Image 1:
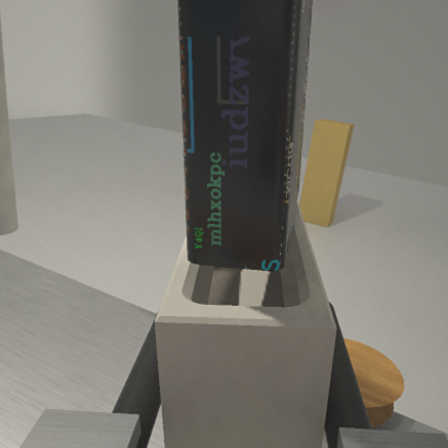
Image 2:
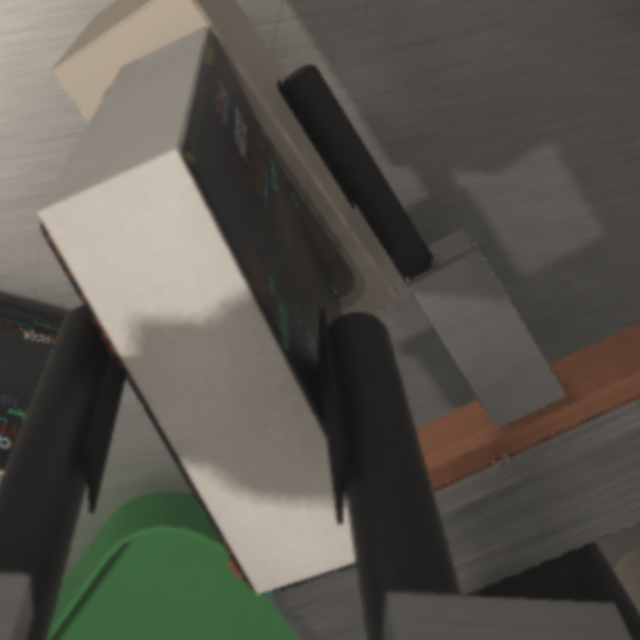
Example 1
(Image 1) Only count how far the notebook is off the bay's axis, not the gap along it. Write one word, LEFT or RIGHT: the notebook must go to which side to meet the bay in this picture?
LEFT
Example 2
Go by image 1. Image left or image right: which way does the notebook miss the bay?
Image right
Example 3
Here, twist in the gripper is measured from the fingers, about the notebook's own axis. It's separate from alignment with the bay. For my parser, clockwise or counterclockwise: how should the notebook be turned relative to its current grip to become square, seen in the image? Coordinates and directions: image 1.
clockwise
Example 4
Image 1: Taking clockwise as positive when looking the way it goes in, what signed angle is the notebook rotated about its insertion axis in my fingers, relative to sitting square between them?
-26°
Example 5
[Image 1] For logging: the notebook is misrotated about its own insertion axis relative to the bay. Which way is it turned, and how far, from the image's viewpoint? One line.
clockwise 8 degrees
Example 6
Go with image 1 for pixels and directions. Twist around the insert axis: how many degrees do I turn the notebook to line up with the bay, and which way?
8°, counterclockwise
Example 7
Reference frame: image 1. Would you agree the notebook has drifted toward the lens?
No
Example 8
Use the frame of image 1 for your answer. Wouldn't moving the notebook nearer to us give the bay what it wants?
Yes
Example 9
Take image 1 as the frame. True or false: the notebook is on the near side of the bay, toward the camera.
False
